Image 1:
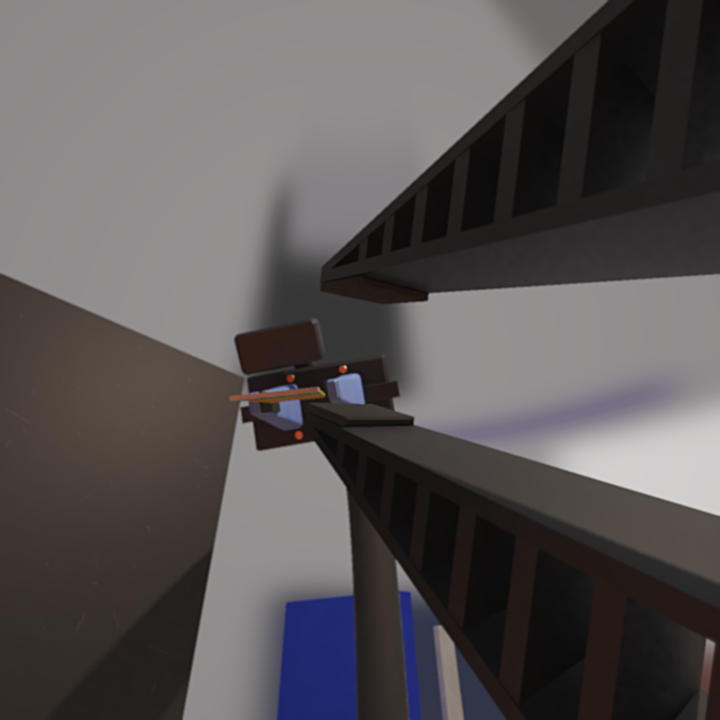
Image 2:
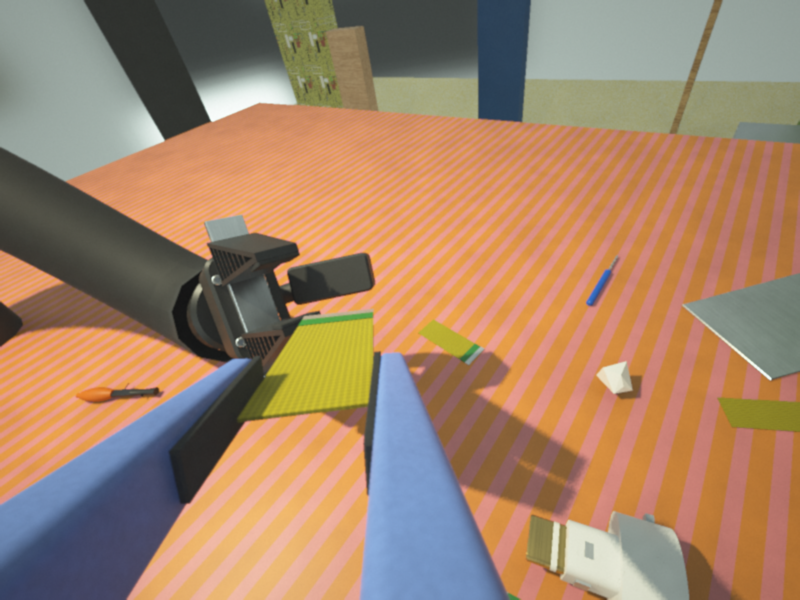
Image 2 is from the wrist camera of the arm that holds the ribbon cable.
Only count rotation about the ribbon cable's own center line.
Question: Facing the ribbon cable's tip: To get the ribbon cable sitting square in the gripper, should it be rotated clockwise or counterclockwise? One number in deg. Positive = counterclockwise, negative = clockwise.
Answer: 3

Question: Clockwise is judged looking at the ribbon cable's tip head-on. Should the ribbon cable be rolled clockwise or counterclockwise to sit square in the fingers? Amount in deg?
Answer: Counterclockwise, 3 deg
